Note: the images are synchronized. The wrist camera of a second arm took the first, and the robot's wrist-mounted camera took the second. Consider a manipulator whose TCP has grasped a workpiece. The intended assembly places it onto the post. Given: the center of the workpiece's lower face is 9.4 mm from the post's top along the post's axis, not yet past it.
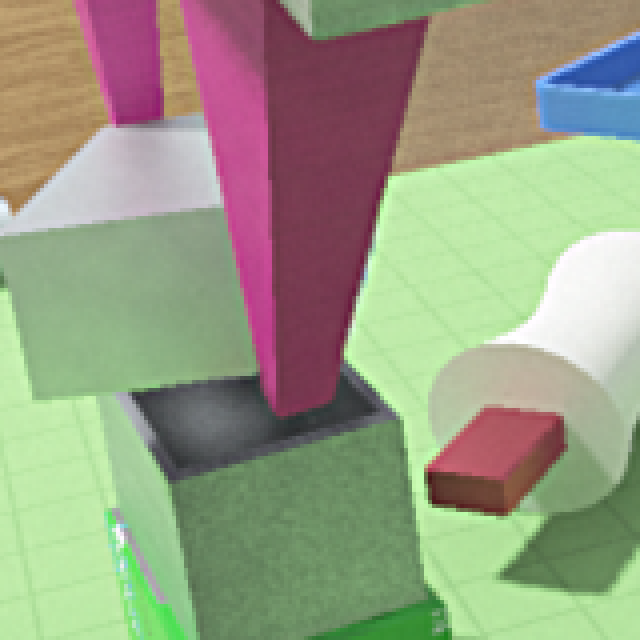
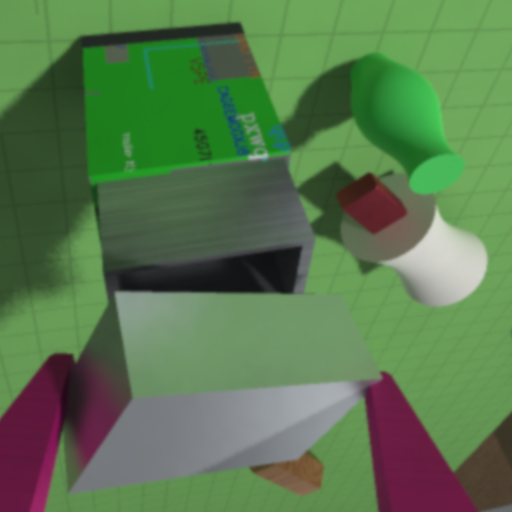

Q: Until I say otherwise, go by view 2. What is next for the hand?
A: Swing the workpiece's tail end 5 degrees to the left, pivoting on its leading end. Roll it 24 degrees anticlockwise, as seen from its tail end. Shift the workpiece 3.0 mm to the right. Then guide it straight on.
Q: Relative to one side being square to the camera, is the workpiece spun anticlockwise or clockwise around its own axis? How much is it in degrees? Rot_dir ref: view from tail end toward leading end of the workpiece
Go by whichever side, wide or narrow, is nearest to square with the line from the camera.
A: 32 degrees clockwise
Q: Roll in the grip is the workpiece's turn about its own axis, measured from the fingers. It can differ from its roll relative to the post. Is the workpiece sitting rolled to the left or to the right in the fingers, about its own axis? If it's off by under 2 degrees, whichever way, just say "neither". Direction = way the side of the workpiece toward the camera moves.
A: Right
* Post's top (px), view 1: (233, 380)
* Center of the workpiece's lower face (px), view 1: (226, 307)
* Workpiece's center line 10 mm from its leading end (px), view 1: (208, 214)
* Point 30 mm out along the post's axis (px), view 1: (186, 108)
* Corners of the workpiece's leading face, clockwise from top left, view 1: (132, 263), (381, 229), (346, 364), (33, 404)
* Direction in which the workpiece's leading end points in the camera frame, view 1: [0.15, 0.95, 0.27]
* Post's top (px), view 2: (211, 291)
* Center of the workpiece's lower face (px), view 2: (204, 340)
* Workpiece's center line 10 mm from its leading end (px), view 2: (219, 396)
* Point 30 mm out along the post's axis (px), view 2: (247, 463)
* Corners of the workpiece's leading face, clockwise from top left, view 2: (114, 290), (341, 293), (268, 376), (59, 390)
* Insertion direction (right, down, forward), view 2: [-0.20, -0.64, 0.74]
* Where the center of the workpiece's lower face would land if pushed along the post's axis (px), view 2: (195, 294)
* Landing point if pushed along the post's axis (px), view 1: (240, 390)
